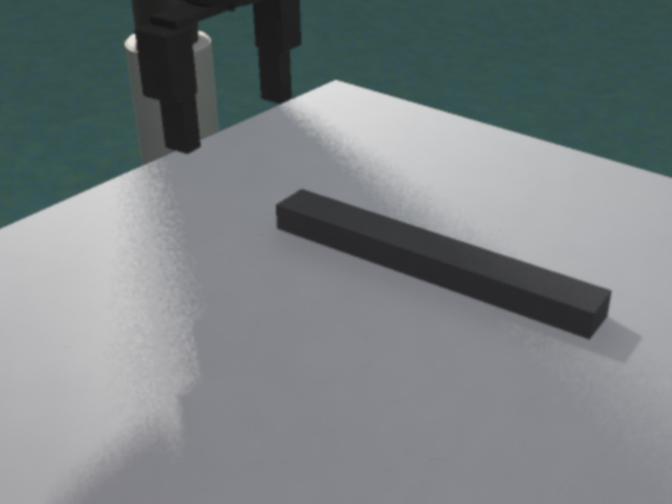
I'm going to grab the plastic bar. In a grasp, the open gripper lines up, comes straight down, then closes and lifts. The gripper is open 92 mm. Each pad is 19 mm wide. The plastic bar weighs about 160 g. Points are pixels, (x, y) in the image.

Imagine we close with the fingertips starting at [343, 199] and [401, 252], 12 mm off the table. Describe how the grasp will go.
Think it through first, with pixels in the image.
Way in: a finger hits the plastic bar at [413, 241].
Answer: A finger hits the plastic bar on the way in.
